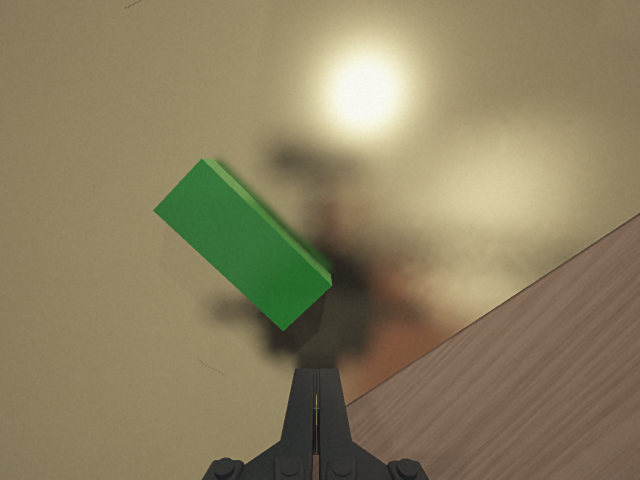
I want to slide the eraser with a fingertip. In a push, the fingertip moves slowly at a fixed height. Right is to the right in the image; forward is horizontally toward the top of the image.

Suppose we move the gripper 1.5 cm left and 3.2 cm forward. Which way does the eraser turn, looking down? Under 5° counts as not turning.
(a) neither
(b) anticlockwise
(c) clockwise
a

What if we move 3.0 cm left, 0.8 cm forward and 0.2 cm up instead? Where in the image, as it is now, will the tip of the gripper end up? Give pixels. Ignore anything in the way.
[225, 373]

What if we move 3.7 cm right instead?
[425, 389]

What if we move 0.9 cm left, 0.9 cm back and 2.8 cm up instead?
[283, 478]
